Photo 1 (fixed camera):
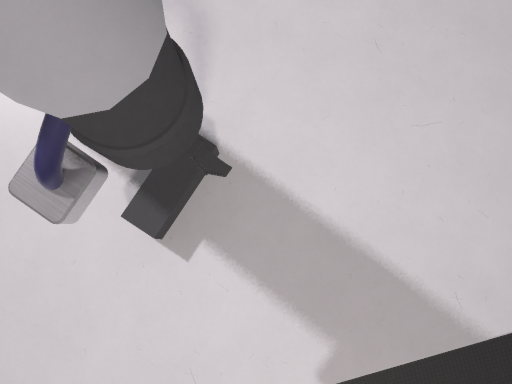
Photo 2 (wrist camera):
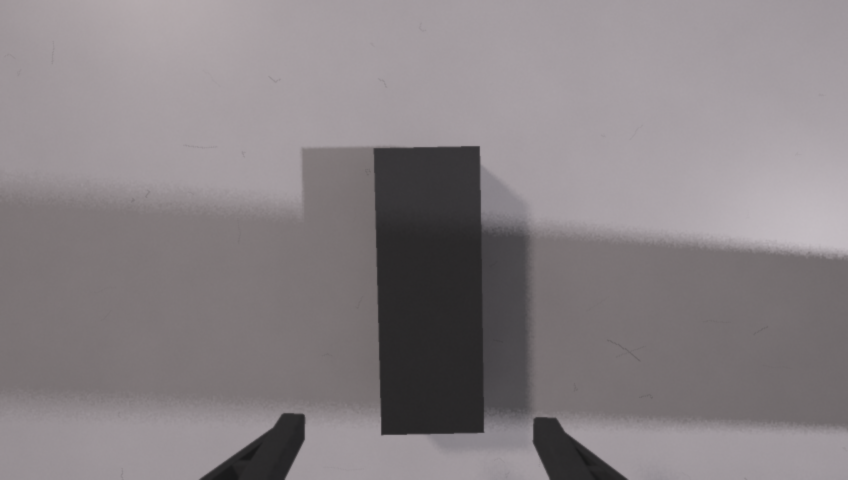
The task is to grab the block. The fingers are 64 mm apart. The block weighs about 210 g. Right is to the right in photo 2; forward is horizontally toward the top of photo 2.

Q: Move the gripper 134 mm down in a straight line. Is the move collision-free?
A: No
